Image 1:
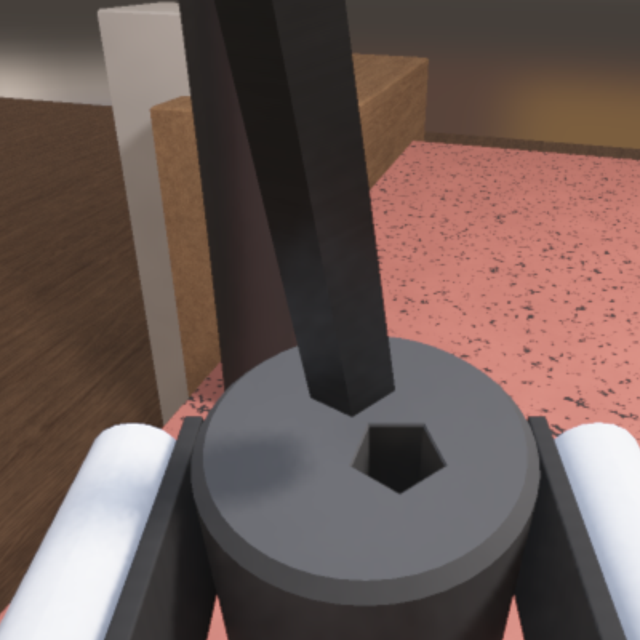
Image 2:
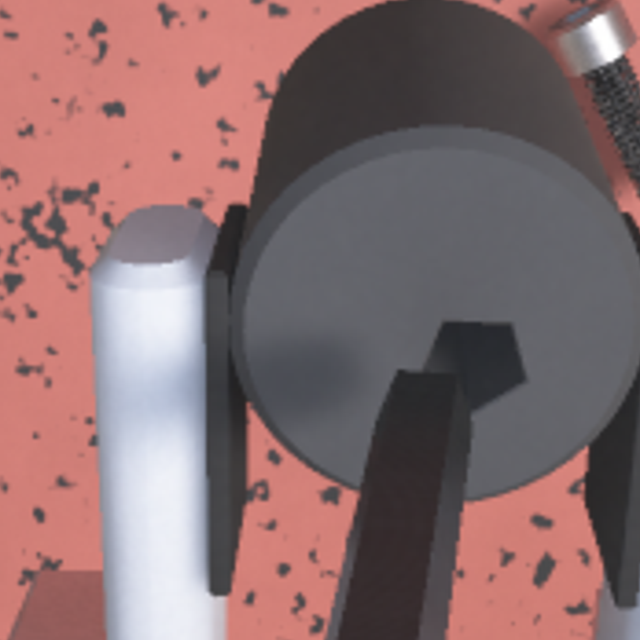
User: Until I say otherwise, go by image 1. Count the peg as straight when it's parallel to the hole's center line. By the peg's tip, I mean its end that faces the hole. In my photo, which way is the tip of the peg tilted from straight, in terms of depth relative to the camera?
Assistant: Away from the camera

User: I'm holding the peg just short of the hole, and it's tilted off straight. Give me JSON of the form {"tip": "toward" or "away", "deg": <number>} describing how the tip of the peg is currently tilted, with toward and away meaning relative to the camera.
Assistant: {"tip": "away", "deg": 2}

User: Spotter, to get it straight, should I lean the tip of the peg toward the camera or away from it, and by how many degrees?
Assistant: Toward the camera, 2°

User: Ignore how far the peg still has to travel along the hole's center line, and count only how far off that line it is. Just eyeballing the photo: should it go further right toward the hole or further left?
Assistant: It should go further right.

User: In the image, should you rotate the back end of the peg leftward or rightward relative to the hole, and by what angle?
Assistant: Rightward, 7°

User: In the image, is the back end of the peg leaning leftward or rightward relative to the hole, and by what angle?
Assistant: Leftward, 7°

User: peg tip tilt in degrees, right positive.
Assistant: 7
